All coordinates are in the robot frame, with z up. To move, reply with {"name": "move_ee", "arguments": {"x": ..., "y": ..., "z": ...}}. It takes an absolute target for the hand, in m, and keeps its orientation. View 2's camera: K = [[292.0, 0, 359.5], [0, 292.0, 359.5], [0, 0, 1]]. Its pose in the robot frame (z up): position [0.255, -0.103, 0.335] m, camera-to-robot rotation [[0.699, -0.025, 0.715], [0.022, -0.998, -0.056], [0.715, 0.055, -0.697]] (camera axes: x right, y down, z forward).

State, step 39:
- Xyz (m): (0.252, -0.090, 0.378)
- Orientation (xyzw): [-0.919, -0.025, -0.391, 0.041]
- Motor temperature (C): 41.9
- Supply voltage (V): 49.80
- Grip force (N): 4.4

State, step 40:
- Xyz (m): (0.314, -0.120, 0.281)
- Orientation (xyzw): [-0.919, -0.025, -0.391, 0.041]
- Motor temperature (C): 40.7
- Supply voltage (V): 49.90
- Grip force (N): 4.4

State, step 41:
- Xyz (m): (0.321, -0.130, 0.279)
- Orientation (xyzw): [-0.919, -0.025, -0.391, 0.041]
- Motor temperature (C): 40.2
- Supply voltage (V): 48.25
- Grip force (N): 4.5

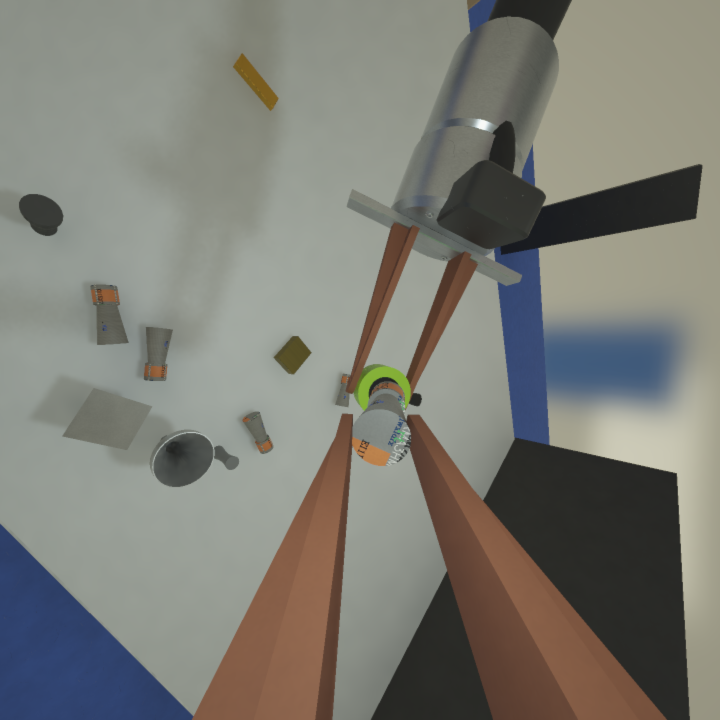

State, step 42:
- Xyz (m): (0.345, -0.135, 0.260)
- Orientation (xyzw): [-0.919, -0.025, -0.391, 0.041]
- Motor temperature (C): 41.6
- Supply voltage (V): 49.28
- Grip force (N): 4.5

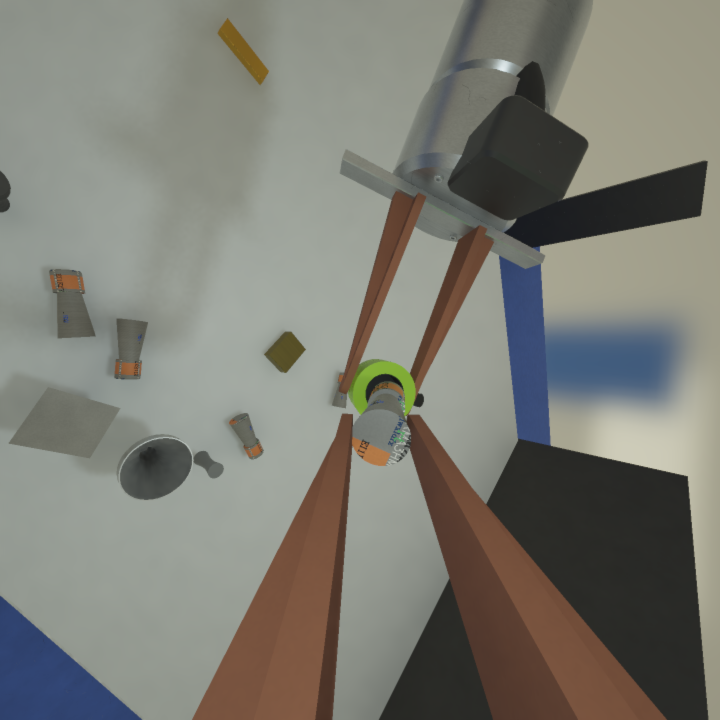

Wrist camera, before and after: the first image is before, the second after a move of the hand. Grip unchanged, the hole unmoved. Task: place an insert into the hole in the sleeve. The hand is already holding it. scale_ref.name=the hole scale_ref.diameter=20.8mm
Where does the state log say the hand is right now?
(0.345, -0.135, 0.260)

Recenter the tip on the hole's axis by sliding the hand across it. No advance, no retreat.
{"name": "move_ee", "arguments": {"x": 0.344, "y": -0.133, "z": 0.259}}

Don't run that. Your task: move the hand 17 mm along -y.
{"name": "move_ee", "arguments": {"x": 0.345, "y": -0.152, "z": 0.260}}
